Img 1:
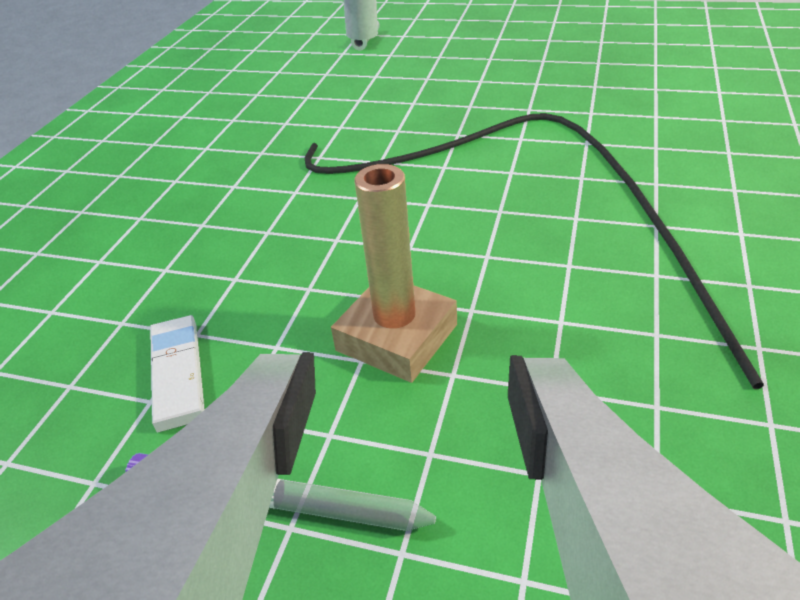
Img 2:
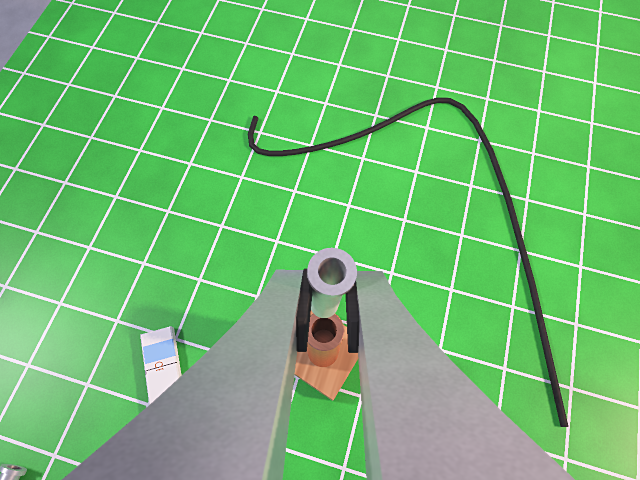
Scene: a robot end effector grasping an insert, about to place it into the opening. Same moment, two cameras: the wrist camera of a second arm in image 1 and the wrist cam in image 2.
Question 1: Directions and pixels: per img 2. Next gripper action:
Tilt the insert's top 3° left, pivoting on its tip. Then push it straight in.
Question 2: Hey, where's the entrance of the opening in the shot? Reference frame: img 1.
(379, 176)
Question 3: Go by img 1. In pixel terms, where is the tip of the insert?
(361, 33)
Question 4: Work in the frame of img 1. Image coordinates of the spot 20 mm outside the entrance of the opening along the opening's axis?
(372, 118)
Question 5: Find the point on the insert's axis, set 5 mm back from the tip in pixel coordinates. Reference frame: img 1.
(360, 14)
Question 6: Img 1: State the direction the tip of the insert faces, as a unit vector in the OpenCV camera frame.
[0.03, 0.74, 0.67]
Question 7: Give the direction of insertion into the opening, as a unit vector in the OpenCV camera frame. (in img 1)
[0.07, 0.74, 0.67]
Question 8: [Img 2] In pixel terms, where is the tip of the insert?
(324, 304)
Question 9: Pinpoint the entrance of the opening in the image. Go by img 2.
(324, 330)
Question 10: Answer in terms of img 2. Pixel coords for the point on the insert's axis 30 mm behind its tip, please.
(331, 275)
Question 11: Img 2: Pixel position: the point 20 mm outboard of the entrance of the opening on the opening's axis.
(324, 319)
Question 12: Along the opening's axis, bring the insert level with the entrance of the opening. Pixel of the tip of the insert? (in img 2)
(323, 330)
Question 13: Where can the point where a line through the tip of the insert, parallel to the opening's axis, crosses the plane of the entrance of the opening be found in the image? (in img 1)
(377, 177)
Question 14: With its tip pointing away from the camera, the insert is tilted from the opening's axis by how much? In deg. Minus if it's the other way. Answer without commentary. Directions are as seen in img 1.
1
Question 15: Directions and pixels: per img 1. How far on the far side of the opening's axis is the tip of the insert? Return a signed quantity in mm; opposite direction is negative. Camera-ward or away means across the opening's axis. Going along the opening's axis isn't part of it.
0
